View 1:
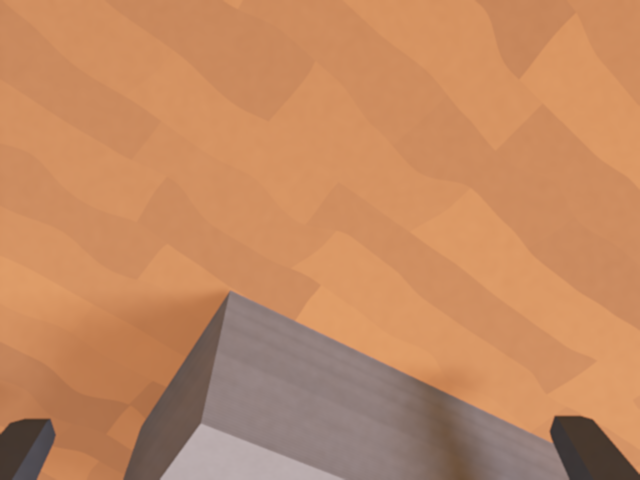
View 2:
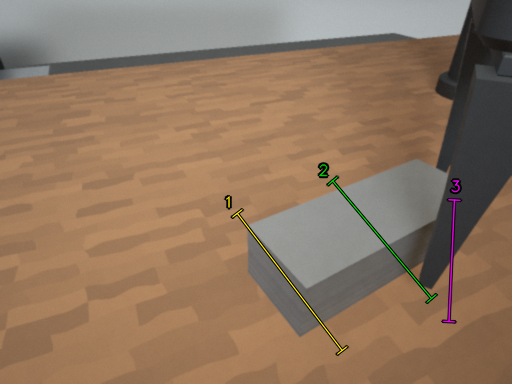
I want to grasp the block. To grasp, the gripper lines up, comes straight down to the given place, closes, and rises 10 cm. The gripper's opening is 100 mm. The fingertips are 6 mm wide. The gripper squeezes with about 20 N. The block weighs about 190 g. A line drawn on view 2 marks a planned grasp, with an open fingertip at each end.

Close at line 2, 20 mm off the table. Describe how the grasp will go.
It's held firmly, and lifts cleanly.
